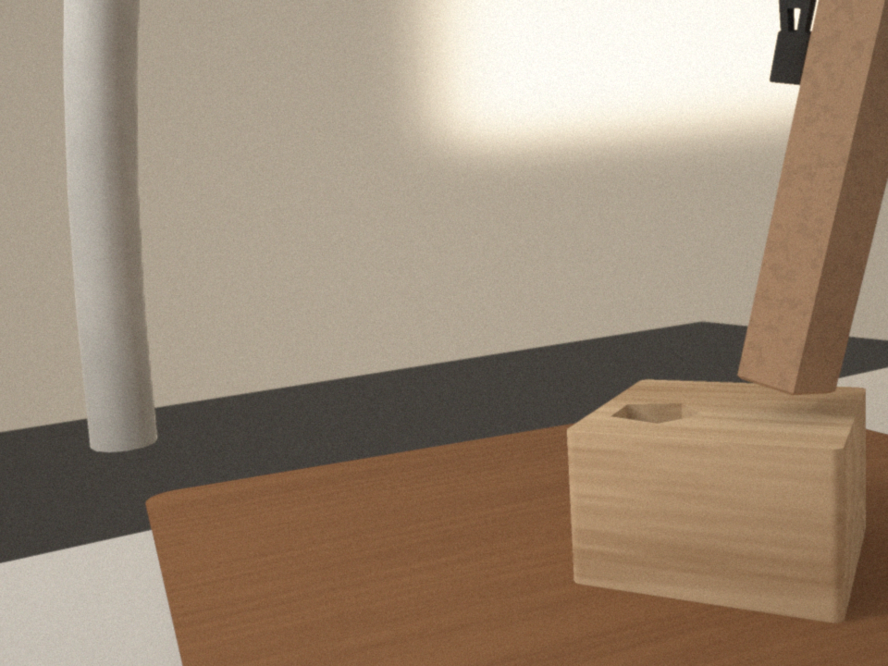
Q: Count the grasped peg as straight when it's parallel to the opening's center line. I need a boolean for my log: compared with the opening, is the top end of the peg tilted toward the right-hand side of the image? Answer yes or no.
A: yes
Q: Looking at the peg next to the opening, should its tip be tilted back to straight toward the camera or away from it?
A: Its tip should be tilted back toward the camera.
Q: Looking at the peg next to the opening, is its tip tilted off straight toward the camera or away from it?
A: Its tip is tilted off away from the camera.
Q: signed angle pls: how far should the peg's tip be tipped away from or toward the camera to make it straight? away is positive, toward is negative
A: -4°
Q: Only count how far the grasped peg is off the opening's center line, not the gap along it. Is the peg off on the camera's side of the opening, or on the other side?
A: the camera's side
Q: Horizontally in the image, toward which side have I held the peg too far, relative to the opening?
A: The right.
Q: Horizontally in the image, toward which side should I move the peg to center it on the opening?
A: The left.
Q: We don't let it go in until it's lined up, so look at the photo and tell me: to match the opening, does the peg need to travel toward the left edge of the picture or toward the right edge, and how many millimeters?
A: Toward the left edge, 42.5 mm
